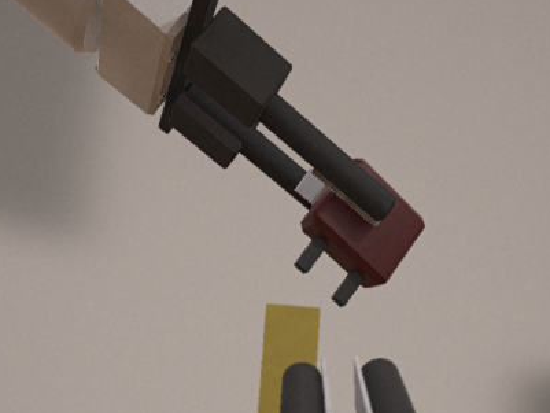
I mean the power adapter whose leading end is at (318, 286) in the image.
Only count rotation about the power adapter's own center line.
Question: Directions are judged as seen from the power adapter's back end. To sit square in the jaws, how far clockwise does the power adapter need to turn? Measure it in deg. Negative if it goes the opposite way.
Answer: 4
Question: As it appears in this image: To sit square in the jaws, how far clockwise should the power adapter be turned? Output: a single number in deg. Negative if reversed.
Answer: -4
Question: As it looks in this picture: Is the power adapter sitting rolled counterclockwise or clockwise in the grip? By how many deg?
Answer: Clockwise, 4 degrees
